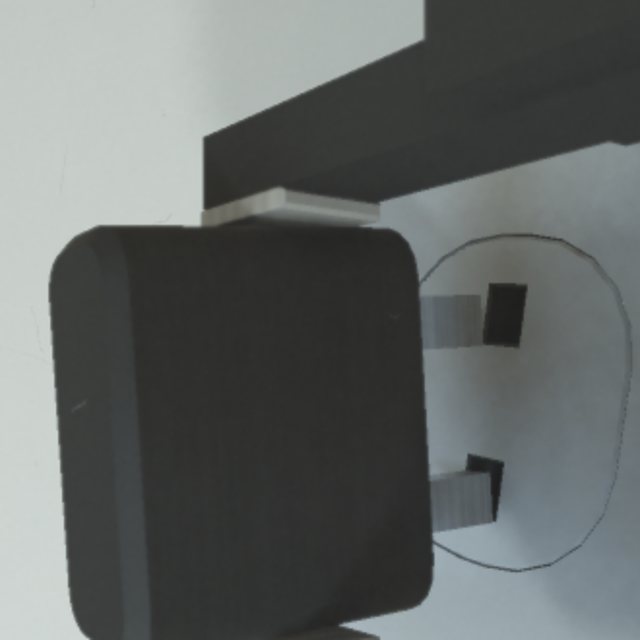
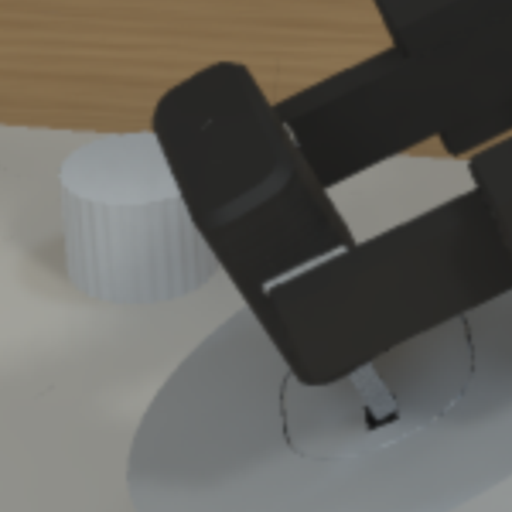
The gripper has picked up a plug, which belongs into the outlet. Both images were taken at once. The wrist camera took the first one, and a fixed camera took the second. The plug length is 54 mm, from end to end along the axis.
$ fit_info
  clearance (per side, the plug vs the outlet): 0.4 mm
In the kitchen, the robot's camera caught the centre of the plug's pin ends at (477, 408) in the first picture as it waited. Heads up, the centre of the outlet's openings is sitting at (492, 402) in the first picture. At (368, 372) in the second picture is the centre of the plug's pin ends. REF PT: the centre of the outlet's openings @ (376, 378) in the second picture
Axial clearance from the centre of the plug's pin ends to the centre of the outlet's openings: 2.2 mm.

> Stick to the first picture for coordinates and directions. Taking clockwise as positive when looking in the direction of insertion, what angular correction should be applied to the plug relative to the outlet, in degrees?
8°

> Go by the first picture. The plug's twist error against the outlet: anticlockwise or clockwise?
The twist error is anticlockwise.

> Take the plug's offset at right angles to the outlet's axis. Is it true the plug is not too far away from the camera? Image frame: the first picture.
No

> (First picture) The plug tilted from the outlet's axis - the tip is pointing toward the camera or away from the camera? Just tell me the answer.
Toward

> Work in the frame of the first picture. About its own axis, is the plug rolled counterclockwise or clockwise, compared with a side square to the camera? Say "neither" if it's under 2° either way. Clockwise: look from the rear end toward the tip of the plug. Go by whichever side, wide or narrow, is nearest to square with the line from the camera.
Clockwise
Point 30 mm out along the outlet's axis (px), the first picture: (313, 401)
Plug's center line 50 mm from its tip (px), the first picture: (116, 444)
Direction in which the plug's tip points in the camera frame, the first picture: [0.91, -0.07, 0.41]
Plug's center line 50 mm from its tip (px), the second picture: (225, 151)
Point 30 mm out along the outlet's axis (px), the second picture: (305, 234)
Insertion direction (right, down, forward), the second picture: [0.42, 0.76, 0.50]
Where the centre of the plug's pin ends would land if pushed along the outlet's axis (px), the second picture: (373, 382)
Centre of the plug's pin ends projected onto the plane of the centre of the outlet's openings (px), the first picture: (488, 408)

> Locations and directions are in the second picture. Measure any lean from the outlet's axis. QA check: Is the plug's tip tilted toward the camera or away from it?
The tip is tilted 4° away from the camera.
